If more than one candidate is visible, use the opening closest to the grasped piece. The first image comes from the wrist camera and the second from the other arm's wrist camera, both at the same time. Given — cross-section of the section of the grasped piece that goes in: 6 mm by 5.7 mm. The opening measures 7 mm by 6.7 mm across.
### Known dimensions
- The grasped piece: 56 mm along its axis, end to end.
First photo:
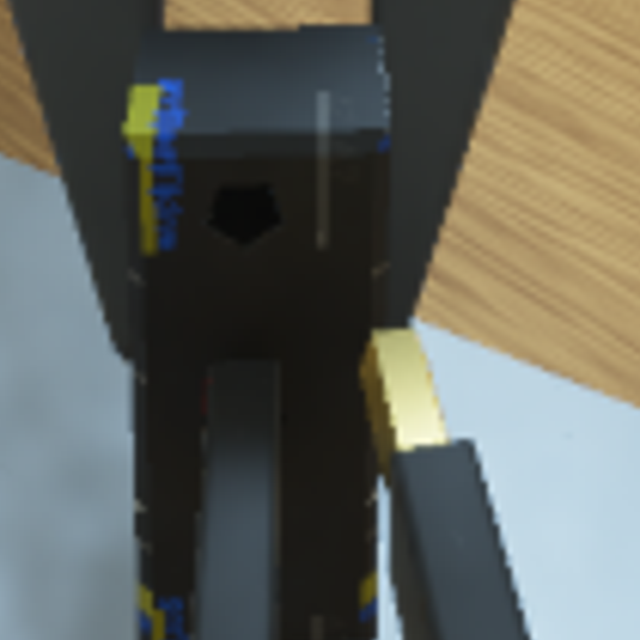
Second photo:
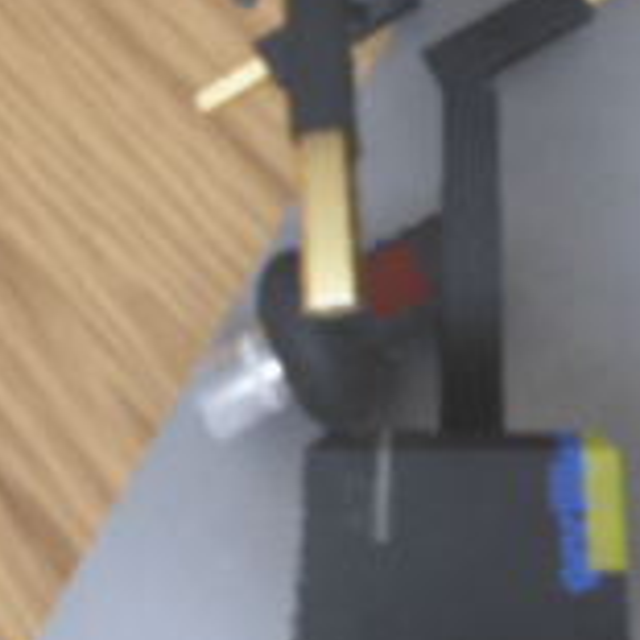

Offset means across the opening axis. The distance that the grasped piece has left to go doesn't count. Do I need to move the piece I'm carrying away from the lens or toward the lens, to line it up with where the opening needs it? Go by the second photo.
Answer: I need to move it toward the lens.
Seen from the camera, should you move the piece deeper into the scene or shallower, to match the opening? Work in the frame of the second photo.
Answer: Shallower
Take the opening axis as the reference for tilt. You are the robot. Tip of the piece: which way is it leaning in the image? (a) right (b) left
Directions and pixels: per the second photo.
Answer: a
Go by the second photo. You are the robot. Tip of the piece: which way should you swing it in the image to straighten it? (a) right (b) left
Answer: b
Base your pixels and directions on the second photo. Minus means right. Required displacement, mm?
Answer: -13 mm
